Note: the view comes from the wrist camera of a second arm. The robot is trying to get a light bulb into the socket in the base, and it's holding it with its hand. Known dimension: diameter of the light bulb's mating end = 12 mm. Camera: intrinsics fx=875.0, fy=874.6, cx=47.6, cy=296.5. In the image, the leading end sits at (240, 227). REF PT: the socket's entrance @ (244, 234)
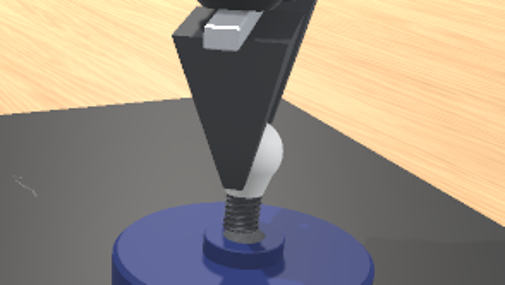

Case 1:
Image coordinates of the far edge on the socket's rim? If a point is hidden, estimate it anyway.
(245, 226)
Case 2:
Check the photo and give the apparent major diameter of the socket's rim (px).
42 px
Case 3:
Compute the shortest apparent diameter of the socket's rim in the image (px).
17 px
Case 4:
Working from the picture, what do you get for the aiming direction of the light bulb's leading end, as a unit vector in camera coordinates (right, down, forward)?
[-0.02, 0.92, 0.40]
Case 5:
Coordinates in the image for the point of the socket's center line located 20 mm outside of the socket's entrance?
(249, 177)
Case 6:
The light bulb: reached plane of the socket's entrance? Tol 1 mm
yes
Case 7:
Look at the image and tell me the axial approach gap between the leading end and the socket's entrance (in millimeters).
0.7 mm
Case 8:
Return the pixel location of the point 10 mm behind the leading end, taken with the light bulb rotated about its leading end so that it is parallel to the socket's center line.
(243, 199)
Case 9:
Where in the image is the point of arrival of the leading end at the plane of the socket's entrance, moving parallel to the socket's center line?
(240, 229)
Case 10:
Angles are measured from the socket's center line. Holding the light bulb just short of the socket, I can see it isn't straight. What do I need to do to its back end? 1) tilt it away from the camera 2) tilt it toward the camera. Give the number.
2
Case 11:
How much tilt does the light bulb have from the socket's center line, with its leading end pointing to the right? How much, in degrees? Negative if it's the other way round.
-1
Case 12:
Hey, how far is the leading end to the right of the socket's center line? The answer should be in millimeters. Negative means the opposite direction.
-1.5
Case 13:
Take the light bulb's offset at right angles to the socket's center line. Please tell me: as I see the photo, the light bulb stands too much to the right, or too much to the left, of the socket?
Too much to the left
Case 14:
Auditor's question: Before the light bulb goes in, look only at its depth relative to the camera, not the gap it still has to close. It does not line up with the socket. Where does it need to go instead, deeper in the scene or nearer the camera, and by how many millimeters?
Nearer the camera, 3.8 mm
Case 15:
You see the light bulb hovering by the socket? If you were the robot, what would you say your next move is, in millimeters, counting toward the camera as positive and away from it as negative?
+3.8 mm
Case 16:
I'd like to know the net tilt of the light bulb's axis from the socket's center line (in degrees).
6°
